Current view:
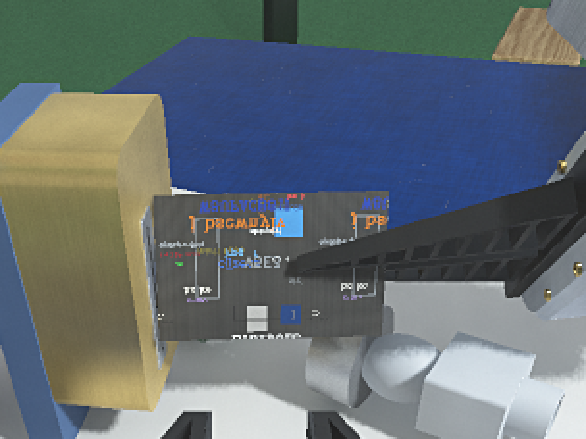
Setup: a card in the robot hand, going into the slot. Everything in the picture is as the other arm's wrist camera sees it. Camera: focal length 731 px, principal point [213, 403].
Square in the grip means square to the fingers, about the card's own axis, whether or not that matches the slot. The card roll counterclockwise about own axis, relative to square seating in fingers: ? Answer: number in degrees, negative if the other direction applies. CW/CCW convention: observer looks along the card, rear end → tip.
+25.4
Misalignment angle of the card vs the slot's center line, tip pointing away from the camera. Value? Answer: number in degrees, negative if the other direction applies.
-11.1
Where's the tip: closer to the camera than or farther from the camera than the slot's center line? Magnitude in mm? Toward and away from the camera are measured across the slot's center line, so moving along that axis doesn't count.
Unclear from this view: probably between 15.0 mm closer and 2.0 mm closer. A closer look or another angle would help.
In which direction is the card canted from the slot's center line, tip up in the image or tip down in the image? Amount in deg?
4.2° down
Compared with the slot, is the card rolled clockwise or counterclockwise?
Clockwise
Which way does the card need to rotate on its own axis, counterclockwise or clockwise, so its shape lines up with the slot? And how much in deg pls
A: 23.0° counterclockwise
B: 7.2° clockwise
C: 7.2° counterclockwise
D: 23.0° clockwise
A
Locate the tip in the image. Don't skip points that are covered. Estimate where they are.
[156, 270]
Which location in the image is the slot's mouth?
[155, 292]
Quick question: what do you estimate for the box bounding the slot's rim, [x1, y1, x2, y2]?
[146, 224, 163, 352]
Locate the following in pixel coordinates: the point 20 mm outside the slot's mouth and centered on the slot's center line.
[207, 295]
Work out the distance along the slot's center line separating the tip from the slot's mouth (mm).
1.2
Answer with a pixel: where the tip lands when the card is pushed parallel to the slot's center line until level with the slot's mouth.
[152, 270]
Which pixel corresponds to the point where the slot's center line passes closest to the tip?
[158, 292]
